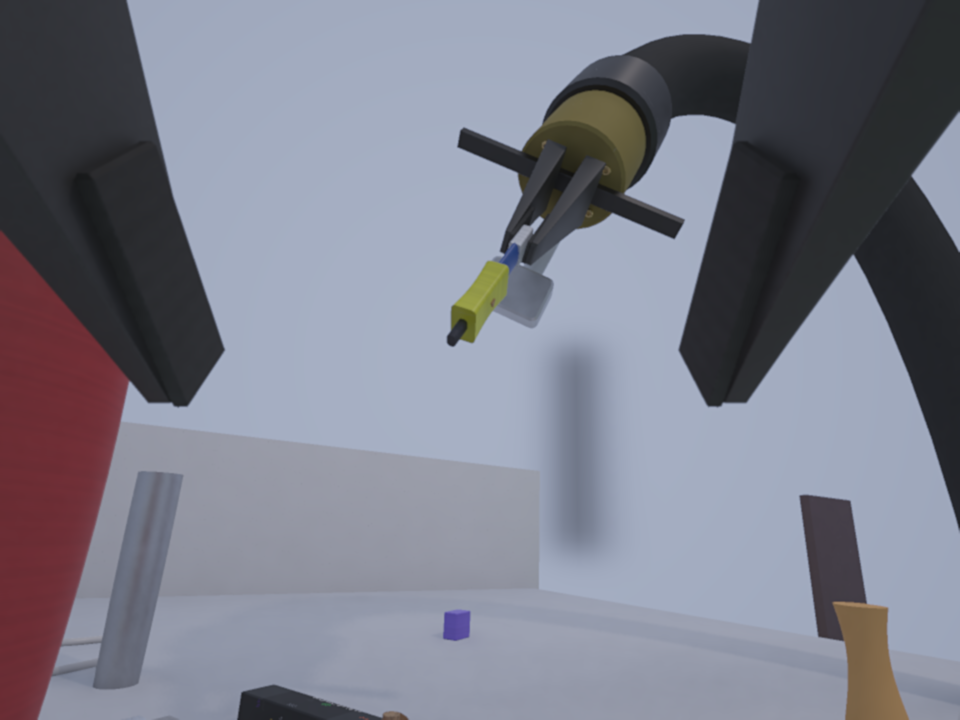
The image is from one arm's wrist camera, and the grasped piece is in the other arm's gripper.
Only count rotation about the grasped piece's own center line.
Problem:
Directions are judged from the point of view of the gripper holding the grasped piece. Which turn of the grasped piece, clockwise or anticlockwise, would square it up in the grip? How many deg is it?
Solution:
Anticlockwise, 10°
